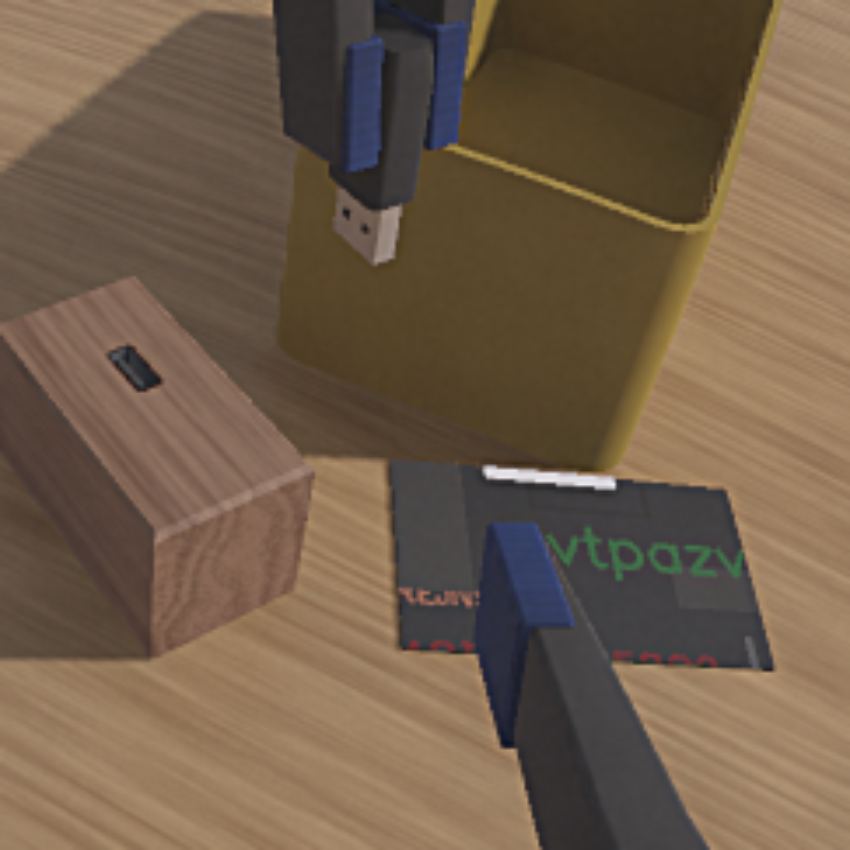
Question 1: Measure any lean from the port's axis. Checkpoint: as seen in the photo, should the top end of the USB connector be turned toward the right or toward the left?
right
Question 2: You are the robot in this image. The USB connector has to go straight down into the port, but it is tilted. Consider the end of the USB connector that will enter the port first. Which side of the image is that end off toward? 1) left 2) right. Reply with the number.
2
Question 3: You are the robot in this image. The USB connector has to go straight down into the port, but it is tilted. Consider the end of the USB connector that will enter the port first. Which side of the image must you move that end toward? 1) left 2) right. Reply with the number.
1
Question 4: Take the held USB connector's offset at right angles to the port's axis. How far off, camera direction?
8.7 mm too close to the camera.
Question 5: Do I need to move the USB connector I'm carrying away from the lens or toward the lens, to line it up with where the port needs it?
I need to move it away from the lens.
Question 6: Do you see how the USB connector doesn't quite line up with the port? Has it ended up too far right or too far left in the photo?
It's ended up too far right.
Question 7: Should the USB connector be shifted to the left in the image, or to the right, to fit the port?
It should be shifted to the left.
